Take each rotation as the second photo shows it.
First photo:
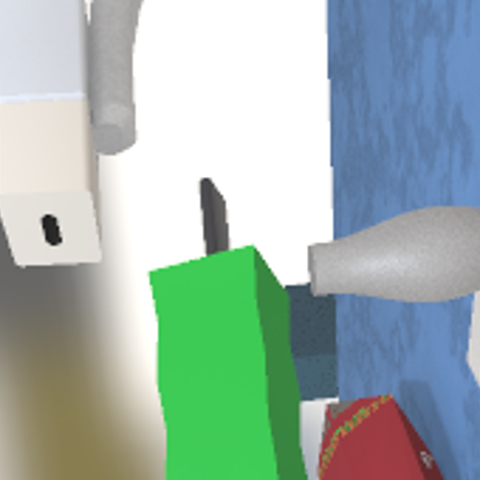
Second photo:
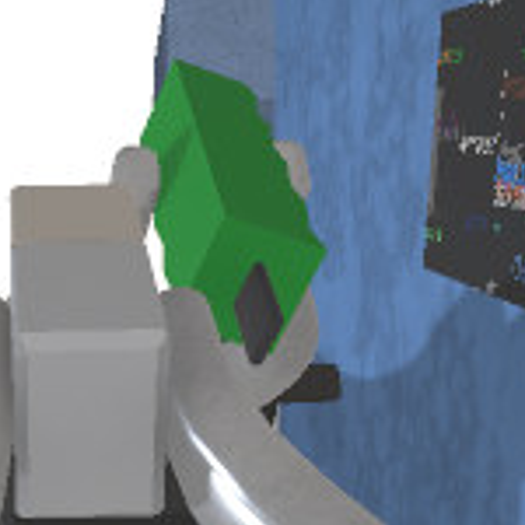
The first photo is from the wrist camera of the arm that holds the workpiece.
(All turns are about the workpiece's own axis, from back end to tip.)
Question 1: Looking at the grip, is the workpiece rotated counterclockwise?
no

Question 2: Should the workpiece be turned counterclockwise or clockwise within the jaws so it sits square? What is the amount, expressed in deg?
counterclockwise, 21°

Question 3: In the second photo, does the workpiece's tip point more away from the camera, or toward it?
toward

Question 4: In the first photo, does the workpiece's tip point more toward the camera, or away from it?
away
